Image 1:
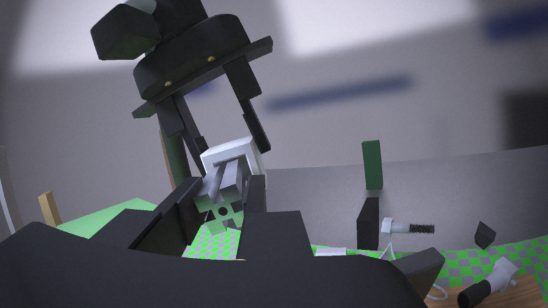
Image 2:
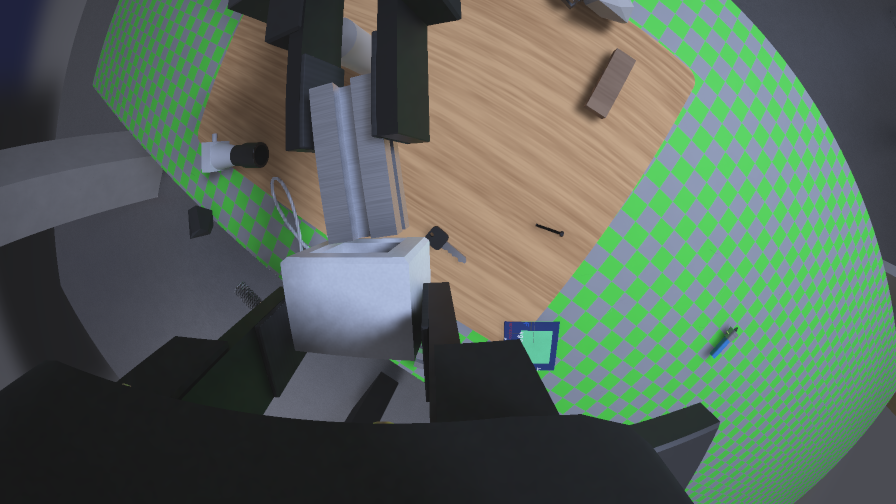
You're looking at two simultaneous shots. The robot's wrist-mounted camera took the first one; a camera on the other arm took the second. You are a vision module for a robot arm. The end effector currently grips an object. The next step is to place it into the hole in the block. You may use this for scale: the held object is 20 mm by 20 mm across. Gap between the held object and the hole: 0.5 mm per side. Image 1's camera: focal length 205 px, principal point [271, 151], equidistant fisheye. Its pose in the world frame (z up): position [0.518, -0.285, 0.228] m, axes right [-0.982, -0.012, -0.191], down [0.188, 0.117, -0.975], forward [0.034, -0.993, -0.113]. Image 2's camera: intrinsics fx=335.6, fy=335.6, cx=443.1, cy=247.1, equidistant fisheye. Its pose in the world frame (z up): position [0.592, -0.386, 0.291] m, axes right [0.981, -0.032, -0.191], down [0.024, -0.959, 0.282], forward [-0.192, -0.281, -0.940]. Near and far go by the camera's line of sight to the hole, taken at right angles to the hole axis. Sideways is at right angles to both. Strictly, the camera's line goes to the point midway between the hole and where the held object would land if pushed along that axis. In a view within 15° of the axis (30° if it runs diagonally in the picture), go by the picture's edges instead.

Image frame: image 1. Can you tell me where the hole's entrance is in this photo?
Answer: [234, 174]

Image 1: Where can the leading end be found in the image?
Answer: [229, 178]

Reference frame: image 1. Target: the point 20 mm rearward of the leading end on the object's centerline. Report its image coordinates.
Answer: [226, 190]

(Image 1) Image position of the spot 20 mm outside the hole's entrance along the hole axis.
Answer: [229, 186]

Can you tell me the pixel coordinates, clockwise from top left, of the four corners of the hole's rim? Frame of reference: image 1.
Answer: [214, 164], [245, 155], [255, 185], [225, 193]

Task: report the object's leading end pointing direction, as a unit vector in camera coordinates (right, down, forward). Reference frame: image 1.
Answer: [-0.13, -0.19, 0.97]

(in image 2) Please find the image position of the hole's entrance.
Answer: [360, 245]

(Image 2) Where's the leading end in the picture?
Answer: [371, 234]

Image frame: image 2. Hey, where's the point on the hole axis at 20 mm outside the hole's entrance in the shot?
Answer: [357, 178]

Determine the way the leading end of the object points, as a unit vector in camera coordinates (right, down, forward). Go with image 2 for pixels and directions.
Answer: [0.14, 0.98, 0.16]

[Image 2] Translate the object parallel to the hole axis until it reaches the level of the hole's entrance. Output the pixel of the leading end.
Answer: [372, 244]

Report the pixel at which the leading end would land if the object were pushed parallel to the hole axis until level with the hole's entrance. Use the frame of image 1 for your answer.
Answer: [230, 177]

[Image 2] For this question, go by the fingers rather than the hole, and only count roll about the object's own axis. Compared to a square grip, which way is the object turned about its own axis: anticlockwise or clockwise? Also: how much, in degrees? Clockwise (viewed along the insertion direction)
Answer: anticlockwise, 16°

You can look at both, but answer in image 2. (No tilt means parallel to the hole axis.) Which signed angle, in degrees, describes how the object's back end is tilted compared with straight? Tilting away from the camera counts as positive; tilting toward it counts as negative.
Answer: +3°

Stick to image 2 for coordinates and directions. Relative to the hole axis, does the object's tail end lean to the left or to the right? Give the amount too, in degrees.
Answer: left, 6°

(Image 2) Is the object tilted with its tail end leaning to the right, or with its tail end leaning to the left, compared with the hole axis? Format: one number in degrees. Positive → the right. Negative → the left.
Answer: -6

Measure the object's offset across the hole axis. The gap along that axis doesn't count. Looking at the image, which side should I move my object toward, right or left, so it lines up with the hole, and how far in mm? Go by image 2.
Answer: Left, 4 mm

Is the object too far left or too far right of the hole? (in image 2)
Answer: right

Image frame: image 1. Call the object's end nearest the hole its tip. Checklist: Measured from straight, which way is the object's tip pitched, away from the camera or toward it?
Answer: The tip is pitched 4° away from the camera.

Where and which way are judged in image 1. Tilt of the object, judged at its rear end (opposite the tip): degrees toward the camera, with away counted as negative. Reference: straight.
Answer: 4°

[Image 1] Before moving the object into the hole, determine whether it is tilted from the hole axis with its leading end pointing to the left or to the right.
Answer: left

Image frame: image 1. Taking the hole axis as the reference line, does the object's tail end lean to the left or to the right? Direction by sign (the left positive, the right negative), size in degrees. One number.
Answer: -5

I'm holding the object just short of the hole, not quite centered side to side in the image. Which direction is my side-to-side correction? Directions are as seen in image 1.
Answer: Rightward.
